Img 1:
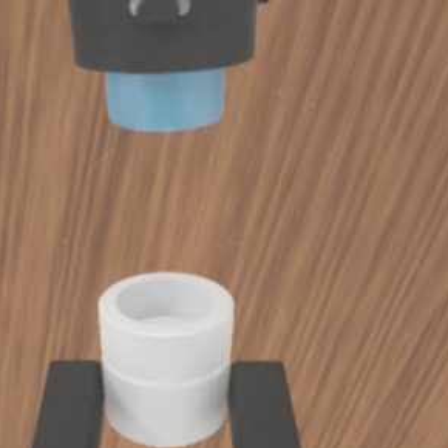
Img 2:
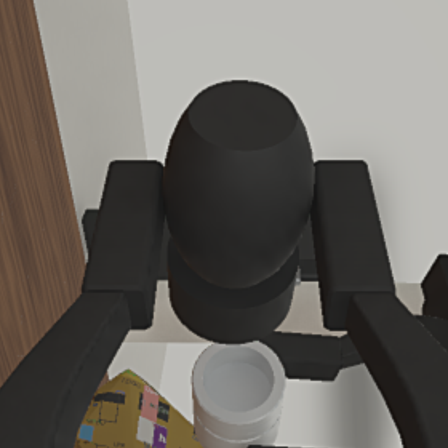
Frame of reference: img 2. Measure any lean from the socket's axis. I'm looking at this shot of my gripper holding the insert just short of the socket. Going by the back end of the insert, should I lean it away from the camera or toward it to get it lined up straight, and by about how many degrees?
Away from the camera, 2°
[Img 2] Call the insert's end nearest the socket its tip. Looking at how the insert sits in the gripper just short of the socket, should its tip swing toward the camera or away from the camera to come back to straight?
Its tip should swing 2° toward the camera.
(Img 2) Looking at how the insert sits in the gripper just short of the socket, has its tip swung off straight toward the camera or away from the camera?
Its tip has swung 2° away from the camera.
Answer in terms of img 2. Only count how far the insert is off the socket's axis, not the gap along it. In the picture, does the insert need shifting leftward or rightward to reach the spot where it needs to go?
It needs shifting rightward.
